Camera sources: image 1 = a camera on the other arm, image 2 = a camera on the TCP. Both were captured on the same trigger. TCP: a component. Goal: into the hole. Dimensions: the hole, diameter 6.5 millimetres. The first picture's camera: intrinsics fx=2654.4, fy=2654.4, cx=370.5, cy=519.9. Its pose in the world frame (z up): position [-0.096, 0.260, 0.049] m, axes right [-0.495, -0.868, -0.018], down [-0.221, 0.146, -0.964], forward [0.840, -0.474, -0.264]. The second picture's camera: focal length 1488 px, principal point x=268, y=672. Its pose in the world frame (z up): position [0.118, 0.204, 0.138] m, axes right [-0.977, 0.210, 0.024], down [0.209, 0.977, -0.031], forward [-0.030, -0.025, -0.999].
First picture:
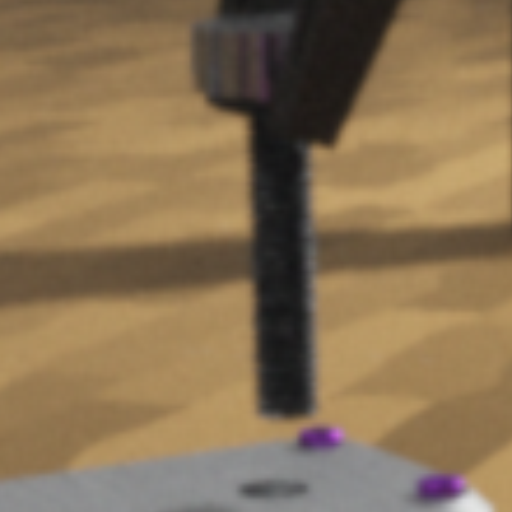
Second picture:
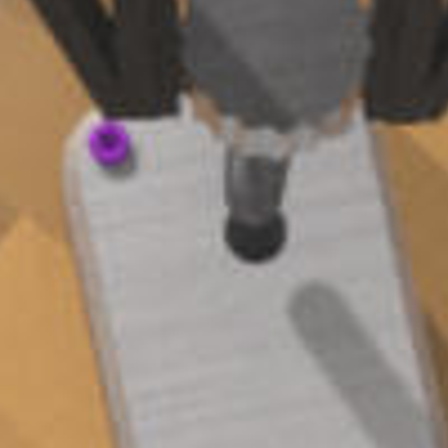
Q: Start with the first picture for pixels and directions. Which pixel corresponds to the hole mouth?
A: x=273, y=489
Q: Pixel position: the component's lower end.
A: x=286, y=413
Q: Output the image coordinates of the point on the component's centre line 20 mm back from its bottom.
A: x=280, y=186
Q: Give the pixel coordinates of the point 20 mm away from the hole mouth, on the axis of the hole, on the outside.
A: x=267, y=264
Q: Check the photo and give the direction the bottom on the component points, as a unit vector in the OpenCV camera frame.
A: [0.02, 0.95, 0.30]
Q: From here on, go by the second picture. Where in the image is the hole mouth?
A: x=255, y=232
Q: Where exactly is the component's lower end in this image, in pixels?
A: x=253, y=193
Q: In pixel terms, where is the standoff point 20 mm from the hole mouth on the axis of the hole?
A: x=259, y=157
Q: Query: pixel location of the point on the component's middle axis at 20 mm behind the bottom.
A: x=265, y=110
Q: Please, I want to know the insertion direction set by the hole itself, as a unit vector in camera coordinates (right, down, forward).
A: [-0.02, 0.03, 1.00]
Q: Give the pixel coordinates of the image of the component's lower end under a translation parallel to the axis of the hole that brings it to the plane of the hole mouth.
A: x=252, y=217
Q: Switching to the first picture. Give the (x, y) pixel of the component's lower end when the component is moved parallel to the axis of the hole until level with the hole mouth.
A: x=288, y=486
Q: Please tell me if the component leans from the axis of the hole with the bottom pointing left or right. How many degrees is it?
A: 0°
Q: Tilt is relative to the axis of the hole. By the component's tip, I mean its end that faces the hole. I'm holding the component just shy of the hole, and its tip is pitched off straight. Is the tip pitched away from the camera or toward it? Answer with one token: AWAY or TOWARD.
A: AWAY
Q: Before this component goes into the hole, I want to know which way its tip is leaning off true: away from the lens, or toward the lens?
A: Away from the lens
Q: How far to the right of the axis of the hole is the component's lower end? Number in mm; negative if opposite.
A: +1
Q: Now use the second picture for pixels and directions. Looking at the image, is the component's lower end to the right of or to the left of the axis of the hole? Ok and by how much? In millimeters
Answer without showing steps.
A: 0 mm
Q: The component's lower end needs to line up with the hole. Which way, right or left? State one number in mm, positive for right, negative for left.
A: 0
